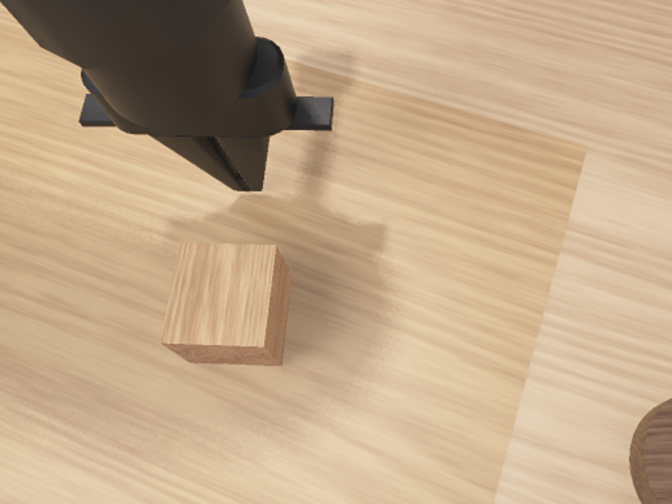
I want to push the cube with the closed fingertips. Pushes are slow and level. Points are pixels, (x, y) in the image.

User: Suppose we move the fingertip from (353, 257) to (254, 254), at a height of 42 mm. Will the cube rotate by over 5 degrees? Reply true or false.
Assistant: true
